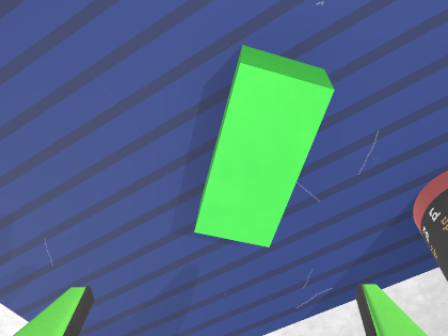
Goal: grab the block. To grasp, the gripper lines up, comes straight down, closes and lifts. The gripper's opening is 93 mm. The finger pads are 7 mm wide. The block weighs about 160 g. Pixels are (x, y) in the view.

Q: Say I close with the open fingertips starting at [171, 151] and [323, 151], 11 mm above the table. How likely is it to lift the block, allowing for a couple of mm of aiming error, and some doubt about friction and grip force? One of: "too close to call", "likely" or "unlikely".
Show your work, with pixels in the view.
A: Way in: clear.
The fingers overlap it by 22 mm from their tips.
Width at the pads: 51 mm
Once gripped, the pads press on it about 15° from head-on.
Weight: about 160 g
Center of mass: [256, 153], 2 mm horizontally from the middle of where it's gripped
The pads can hold that.
Answer: likely
